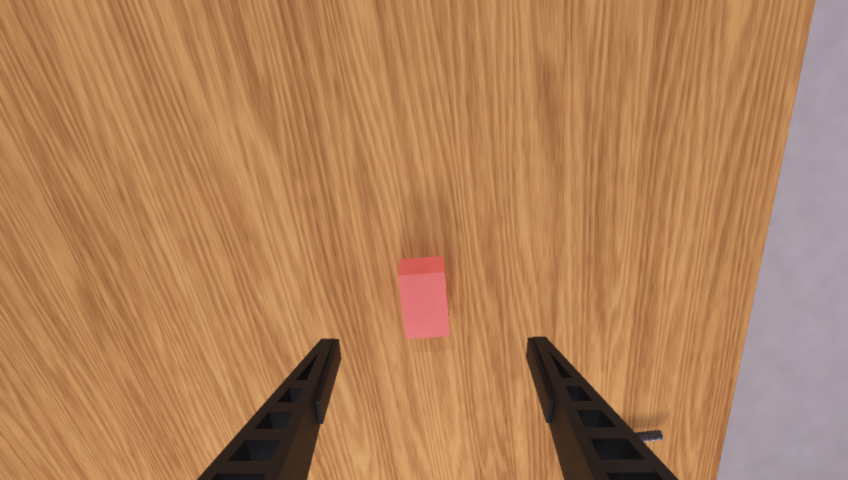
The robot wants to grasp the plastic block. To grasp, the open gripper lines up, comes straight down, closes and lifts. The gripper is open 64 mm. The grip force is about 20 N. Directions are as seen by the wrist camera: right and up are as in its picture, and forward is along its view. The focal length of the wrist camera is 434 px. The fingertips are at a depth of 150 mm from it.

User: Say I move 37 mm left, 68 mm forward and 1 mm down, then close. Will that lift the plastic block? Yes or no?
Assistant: No

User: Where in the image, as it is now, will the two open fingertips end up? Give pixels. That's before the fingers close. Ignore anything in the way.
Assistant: (293, 316) and (420, 315)

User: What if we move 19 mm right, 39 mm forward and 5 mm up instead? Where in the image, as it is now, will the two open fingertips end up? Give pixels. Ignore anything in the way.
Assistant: (401, 314) and (548, 312)

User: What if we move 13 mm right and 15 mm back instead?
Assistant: (373, 360) and (581, 359)
